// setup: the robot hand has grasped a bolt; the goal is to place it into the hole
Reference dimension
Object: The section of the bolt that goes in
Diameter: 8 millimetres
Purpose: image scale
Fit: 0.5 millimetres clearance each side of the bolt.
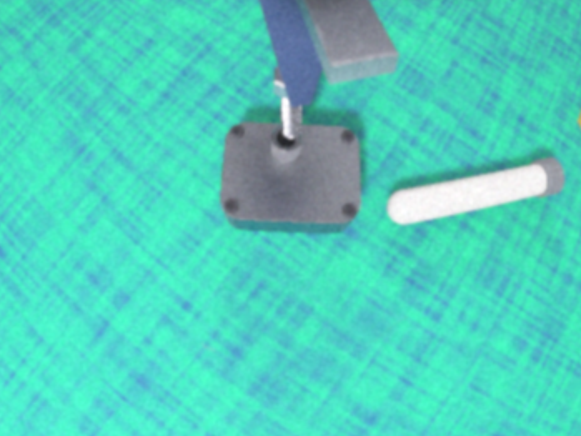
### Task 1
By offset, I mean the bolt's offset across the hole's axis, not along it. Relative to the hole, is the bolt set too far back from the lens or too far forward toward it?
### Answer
Too far back from the lens, 3 mm.

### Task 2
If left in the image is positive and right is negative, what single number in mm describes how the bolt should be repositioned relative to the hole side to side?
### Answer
+2 mm

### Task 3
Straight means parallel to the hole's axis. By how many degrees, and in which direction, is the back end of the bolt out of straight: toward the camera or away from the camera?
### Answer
9°, away from the camera

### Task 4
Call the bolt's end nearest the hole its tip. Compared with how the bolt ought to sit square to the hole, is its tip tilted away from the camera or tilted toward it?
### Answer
Toward it

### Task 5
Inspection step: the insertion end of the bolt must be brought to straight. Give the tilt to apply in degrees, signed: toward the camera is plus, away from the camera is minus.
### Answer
-9°
